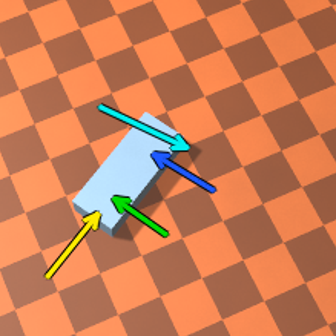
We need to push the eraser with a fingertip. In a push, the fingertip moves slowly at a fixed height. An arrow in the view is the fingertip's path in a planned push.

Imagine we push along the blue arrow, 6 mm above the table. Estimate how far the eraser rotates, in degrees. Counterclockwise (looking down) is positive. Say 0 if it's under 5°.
23
